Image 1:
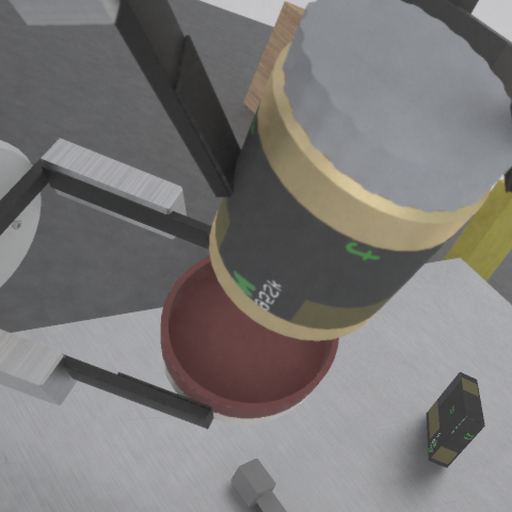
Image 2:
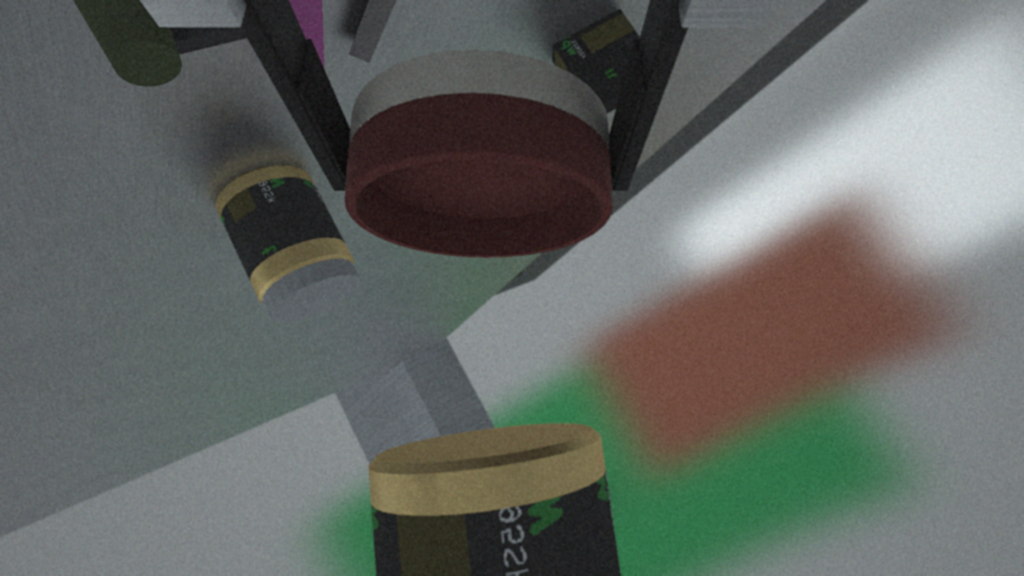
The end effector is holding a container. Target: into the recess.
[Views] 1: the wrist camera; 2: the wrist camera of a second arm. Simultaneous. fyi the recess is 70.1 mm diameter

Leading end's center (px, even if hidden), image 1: [301, 260]
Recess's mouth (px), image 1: [255, 324]
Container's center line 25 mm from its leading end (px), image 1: [328, 219]
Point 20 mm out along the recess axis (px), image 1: [262, 305]
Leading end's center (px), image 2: [485, 440]
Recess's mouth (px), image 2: [480, 218]
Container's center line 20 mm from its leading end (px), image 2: [493, 517]
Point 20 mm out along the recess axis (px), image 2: [479, 284]
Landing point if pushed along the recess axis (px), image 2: [488, 226]
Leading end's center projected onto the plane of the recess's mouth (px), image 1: [271, 326]

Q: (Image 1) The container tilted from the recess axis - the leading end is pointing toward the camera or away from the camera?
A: Toward

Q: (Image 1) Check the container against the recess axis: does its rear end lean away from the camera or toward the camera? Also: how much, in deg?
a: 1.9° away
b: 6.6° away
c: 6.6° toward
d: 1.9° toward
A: b

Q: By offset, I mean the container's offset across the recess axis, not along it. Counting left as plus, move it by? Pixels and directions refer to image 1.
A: 6.5 mm

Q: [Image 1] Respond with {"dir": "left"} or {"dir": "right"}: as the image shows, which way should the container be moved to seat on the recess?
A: {"dir": "left"}
